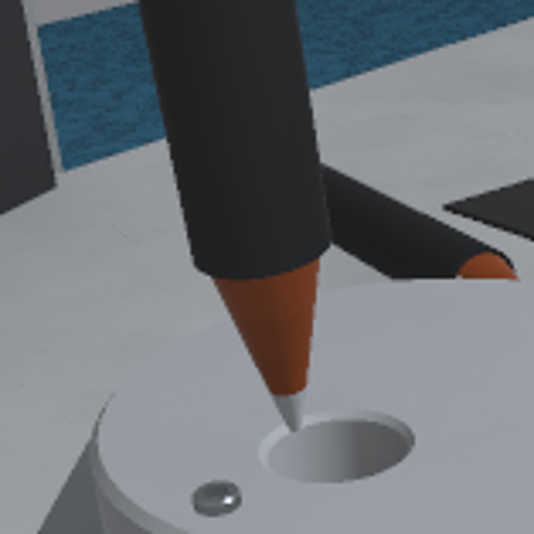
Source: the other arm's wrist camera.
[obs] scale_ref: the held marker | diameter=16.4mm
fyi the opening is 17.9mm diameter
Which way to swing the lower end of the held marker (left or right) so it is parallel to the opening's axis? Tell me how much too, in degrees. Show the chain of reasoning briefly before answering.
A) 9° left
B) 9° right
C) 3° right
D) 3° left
Lower end at [295, 428]
50 mm back along its center line: [223, 36]
If it were straight, that would be at [246, 23]
The difference has a component of 23.4 px left
At about 9.24 px/mm, that's 23.4 / 9.24 = 2.5 mm
Its upper end leans asin(2.5 / 50) = 3° that way, so its lower end points right
Final answer: D
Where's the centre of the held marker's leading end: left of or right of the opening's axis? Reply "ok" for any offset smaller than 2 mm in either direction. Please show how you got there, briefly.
Lower end at [295, 428], opening at [336, 444]
Gap along the axis ≈ 2.9 mm
Pushed straight in, it lands at [297, 448]
Its miss has a component of 39.0 px left
Scale that way ≈ 7.93 px/mm
Offset = 39.0 / 7.93 = 4.9 mm
Final answer: left
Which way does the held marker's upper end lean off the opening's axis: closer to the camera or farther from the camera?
closer
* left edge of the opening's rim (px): [266, 452]
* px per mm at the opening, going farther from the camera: 3.6
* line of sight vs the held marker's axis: 58°
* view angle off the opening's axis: 63°
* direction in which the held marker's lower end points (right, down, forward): [0.13, 0.85, 0.51]
